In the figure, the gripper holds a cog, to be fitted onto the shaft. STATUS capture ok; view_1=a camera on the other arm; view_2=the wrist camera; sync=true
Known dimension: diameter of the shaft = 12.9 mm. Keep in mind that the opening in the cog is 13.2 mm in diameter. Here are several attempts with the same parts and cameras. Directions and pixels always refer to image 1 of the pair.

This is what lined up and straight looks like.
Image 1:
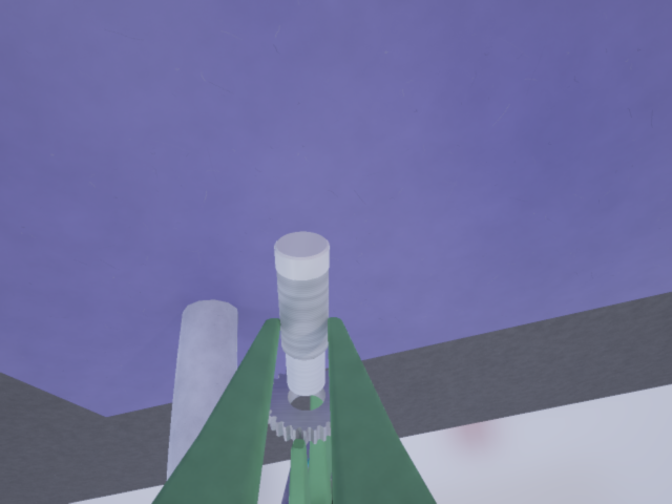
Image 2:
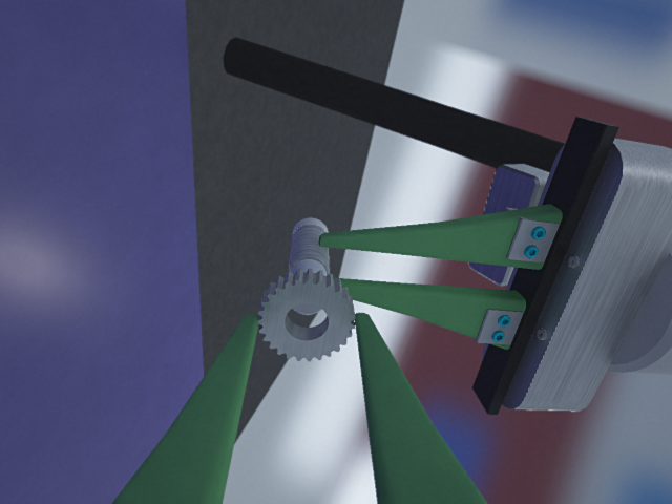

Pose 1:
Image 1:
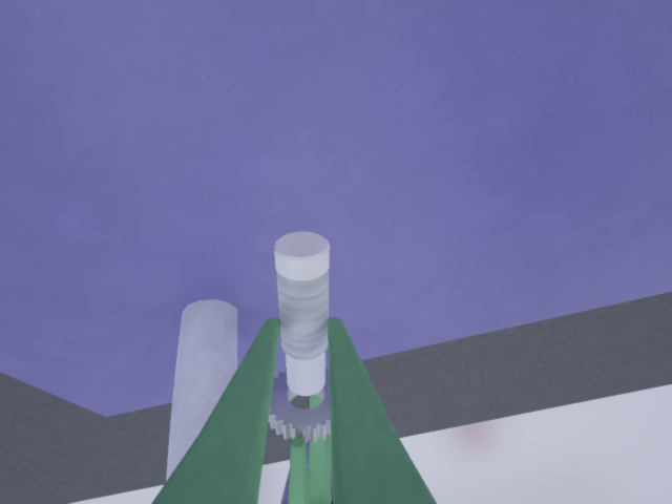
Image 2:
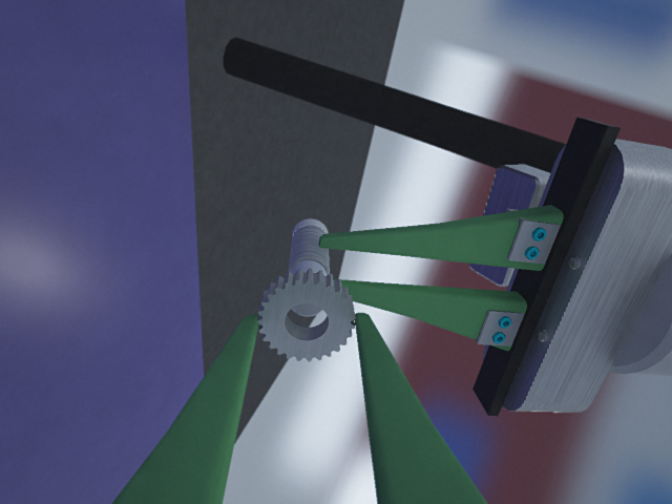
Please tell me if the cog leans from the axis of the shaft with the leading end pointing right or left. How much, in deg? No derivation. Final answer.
0°
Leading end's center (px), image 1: [306, 393]
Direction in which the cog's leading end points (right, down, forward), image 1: [0.01, -0.86, -0.52]

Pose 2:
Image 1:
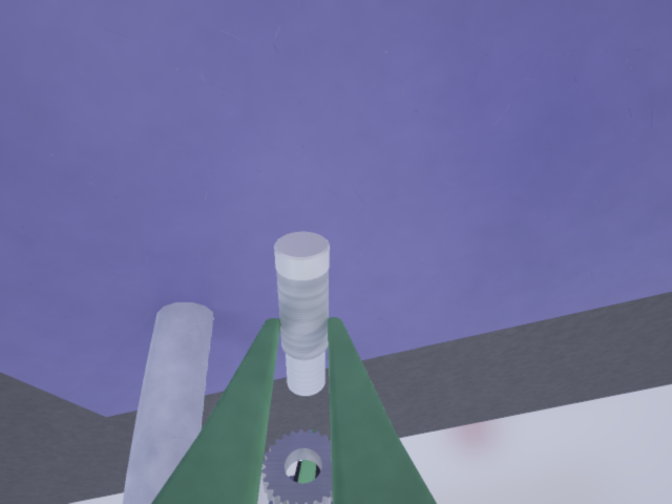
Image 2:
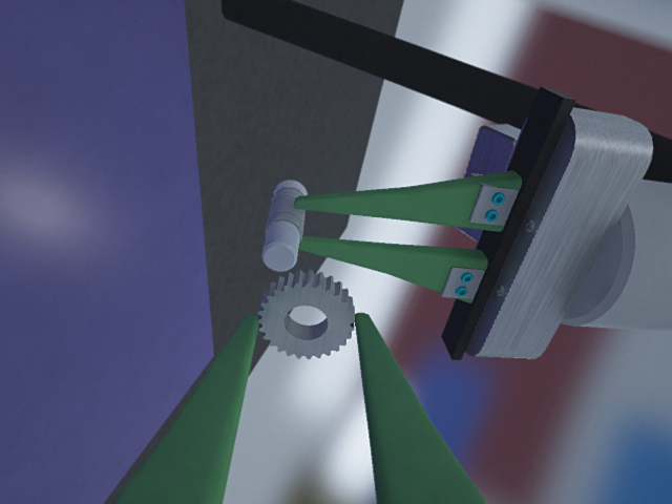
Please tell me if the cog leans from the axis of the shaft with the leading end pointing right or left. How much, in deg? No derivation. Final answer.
Right, 1°
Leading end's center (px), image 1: [303, 465]
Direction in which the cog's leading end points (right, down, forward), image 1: [0.03, -0.84, -0.55]

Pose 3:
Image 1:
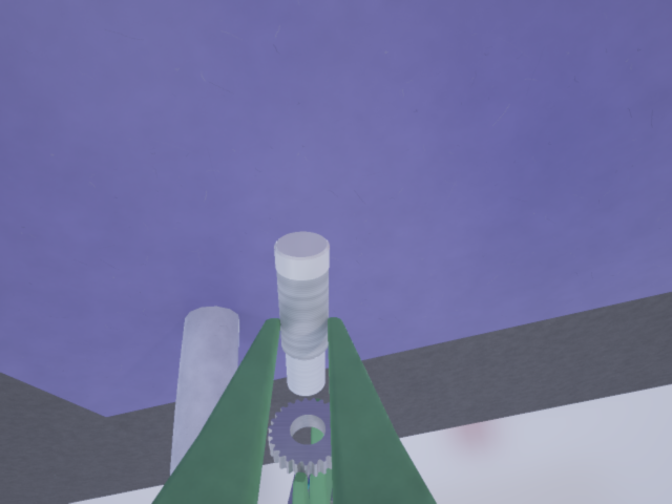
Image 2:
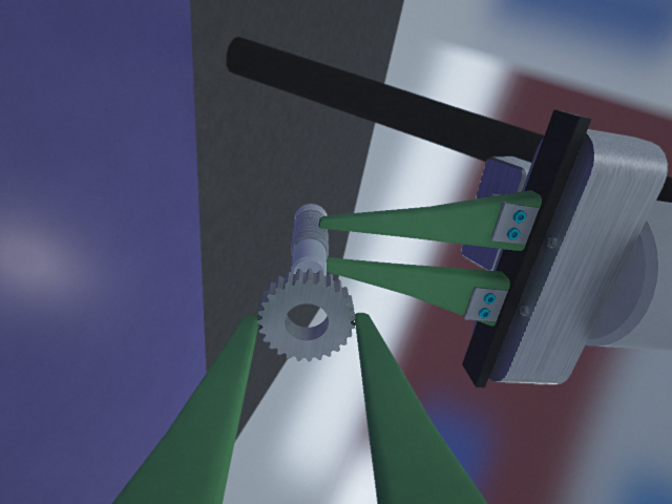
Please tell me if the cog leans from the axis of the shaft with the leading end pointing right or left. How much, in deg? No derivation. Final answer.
0°
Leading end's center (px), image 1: [307, 429]
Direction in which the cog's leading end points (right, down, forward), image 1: [0.01, -0.86, -0.52]

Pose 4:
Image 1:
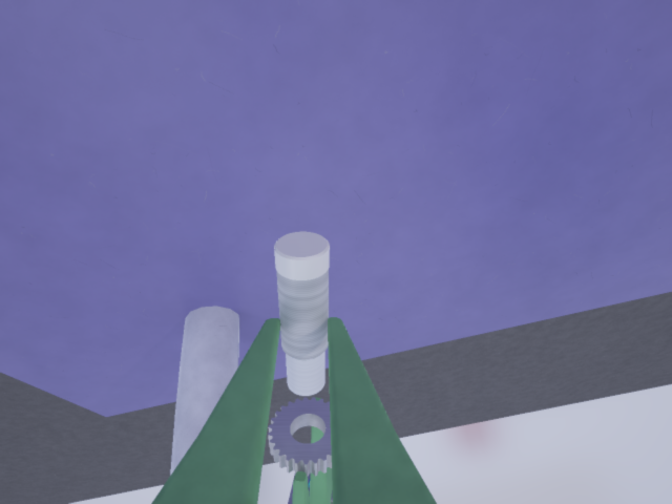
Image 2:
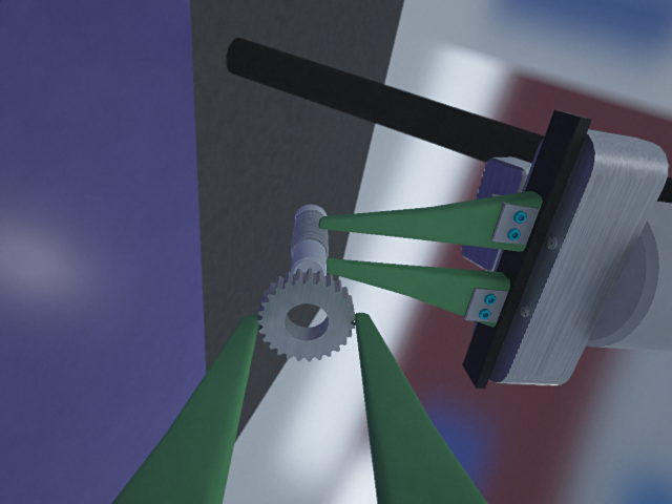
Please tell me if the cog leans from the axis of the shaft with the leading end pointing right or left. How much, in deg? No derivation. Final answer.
0°
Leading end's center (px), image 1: [307, 428]
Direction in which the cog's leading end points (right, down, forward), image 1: [0.01, -0.86, -0.51]

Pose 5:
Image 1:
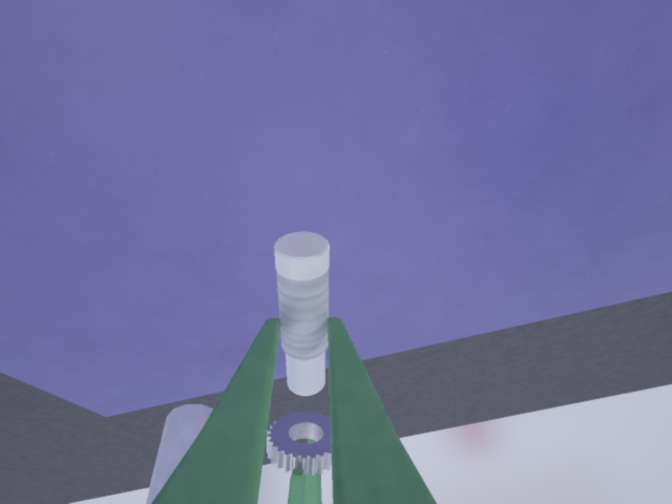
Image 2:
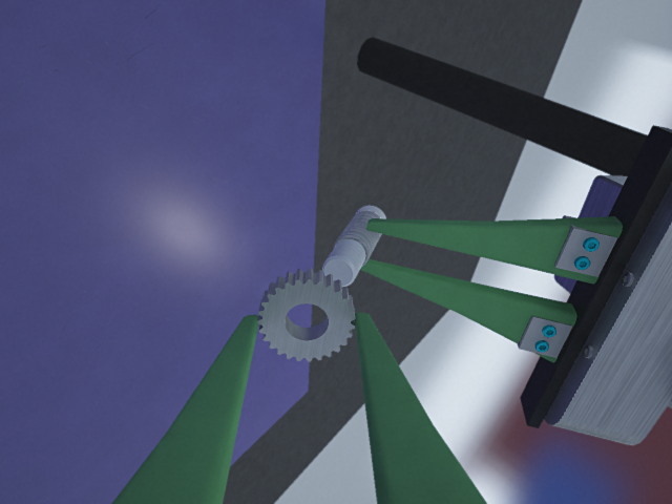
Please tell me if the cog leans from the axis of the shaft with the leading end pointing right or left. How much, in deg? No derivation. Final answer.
Right, 4°
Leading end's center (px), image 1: [305, 432]
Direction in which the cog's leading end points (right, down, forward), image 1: [0.06, -0.97, -0.22]
